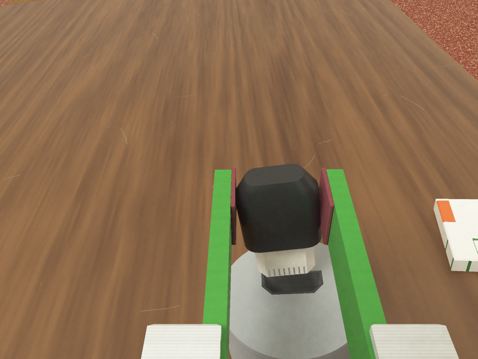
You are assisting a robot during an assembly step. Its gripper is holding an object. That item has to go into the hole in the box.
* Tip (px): [286, 266]
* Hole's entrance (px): [292, 282]
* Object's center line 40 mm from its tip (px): [274, 176]
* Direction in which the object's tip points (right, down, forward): [0.16, 0.77, 0.62]
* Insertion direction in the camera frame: [0.11, 0.79, 0.60]
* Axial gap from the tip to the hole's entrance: 0.0076 m
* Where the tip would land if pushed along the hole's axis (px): [287, 281]
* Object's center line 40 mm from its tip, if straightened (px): [280, 173]
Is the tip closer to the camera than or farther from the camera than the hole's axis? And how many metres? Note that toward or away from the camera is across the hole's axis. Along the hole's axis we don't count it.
Farther, 0.0006 m
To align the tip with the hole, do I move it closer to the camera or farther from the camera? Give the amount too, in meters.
Closer, 0.0006 m
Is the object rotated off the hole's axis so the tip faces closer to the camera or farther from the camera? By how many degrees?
Farther, 2 degrees
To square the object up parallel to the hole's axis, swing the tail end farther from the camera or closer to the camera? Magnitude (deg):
Farther, 2 degrees
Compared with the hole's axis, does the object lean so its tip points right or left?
Right
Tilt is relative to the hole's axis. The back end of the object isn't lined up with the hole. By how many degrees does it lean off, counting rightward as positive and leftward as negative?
-3°
